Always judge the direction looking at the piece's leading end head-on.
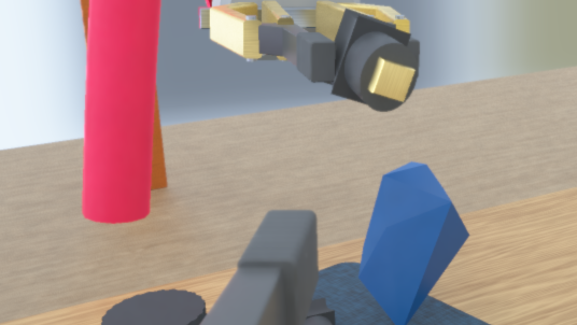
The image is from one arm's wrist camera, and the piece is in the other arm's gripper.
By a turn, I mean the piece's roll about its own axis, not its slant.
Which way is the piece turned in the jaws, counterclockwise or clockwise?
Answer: clockwise
